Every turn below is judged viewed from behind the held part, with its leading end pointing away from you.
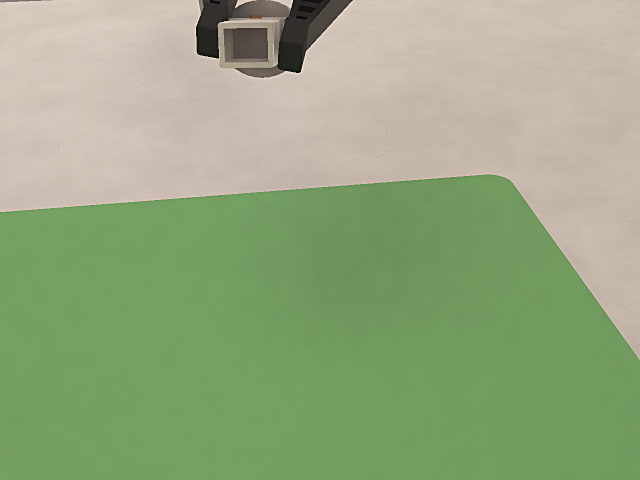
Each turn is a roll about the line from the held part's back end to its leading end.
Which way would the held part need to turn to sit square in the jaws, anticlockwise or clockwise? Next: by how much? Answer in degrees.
Anticlockwise, 10°
